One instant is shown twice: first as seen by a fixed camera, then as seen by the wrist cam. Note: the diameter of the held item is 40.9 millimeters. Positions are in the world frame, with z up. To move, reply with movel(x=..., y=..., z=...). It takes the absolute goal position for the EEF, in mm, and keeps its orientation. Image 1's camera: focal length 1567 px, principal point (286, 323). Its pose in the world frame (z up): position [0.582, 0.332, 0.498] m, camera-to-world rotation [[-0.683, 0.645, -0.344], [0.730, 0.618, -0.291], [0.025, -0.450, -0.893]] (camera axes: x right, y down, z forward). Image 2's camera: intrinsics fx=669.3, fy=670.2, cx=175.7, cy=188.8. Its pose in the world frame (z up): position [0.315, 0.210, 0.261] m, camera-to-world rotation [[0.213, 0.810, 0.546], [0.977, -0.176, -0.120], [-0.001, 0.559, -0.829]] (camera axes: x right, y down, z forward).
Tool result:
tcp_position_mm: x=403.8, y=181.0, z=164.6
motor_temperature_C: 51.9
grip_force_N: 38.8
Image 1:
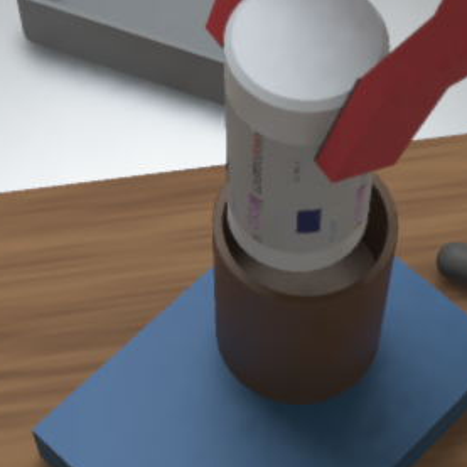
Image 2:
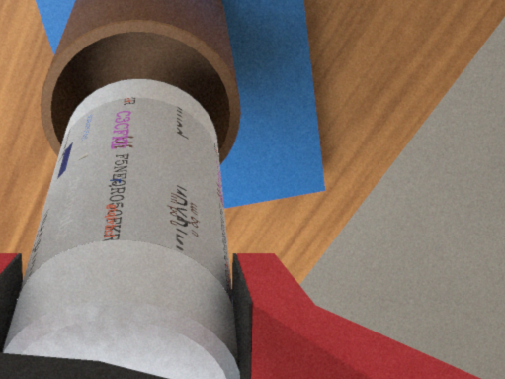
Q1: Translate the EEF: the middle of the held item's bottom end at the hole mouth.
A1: movel(x=400.1, y=181.2, z=155.4)
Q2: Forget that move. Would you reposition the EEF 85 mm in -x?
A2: movel(x=318.8, y=181.0, z=164.6)
